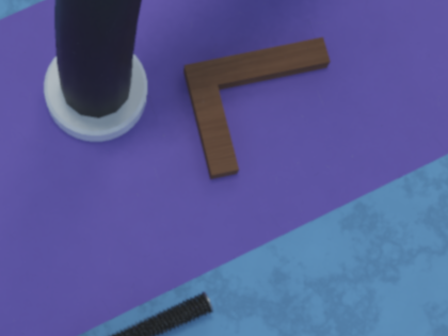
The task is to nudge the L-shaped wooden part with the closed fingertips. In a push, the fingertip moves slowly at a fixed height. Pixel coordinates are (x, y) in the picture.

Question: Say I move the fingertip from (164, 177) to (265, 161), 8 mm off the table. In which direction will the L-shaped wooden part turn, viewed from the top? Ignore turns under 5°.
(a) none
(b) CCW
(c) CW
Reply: b
